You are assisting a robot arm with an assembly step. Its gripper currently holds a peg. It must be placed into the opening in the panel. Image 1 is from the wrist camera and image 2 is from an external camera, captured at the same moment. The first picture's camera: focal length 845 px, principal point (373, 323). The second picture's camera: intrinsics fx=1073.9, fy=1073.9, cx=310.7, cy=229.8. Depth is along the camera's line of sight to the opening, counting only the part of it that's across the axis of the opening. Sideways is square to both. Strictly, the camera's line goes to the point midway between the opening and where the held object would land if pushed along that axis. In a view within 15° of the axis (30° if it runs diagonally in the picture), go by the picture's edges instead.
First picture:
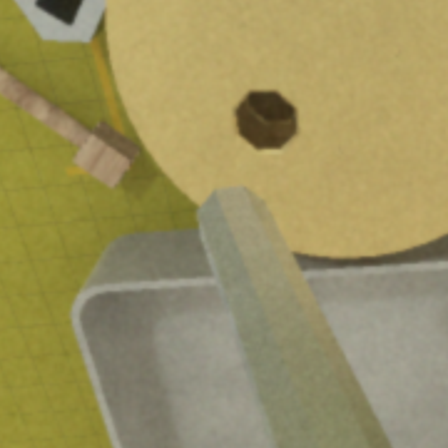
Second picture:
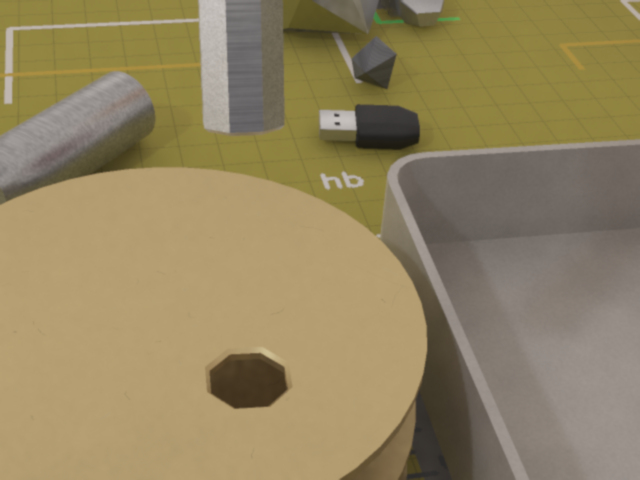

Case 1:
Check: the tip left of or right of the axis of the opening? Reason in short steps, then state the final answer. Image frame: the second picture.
Tip at (243, 127), opening at (248, 376)
Gap along the axis ≈ 56.2 mm
Pushed straight in, it lands at (239, 375)
Its miss has a component of 9.3 px left
Scale that way ≈ 5.18 px/mm
Offset = 9.3 / 5.18 = 1.8 mm
Answer: Left
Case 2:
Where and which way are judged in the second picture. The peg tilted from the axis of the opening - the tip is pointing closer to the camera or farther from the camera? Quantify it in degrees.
18 degrees closer
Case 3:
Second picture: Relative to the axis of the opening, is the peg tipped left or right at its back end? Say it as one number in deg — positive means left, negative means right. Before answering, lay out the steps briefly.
Tip at (243, 127)
10 mm back along its center line: (241, 65)
If it were straight, that would be at (244, 72)
The difference has a component of 3.0 px left
At about 6.36 px/mm, that's 3.0 / 6.36 = 0.5 mm
Its back end leans asin(0.5 / 10) = 3° that way, so its tip points right
Answer: 3
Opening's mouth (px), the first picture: (265, 122)
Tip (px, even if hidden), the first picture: (232, 217)
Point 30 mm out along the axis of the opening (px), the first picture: (249, 171)
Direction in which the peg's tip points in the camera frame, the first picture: [-0.30, -0.50, 0.81]
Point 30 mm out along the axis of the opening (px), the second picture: (251, 255)
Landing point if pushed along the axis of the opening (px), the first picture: (267, 115)
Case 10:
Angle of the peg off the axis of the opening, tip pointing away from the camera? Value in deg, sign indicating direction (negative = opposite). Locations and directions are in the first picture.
8
